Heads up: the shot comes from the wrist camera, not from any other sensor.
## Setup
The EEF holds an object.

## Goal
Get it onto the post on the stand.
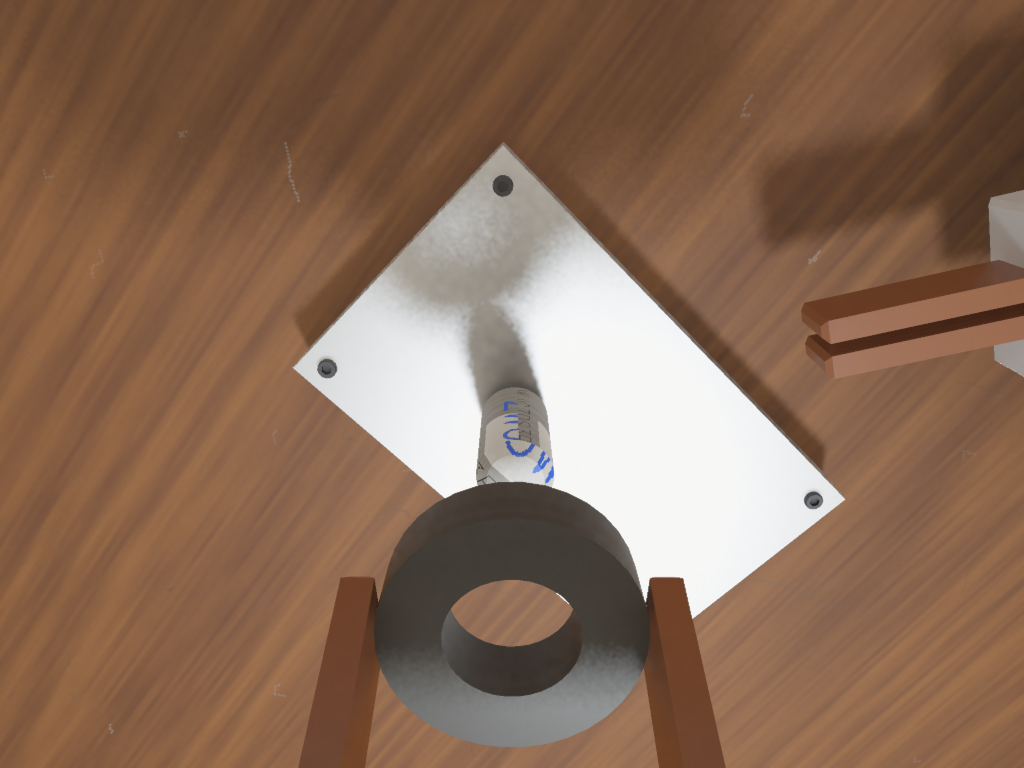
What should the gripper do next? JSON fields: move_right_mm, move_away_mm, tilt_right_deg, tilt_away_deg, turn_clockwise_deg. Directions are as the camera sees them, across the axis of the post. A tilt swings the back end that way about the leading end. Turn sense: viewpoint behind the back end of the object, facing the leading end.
{"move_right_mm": 0.6, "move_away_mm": 0.5, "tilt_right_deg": 0, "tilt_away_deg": 0, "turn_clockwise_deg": 0}
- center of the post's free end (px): [515, 480]
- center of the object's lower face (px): [511, 593]
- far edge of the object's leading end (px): [512, 694]
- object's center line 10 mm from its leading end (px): [512, 639]
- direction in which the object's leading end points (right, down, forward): [0.00, -0.34, 0.94]
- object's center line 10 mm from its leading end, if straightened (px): [511, 639]
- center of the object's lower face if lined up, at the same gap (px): [516, 596]
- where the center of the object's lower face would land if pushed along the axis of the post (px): [511, 478]
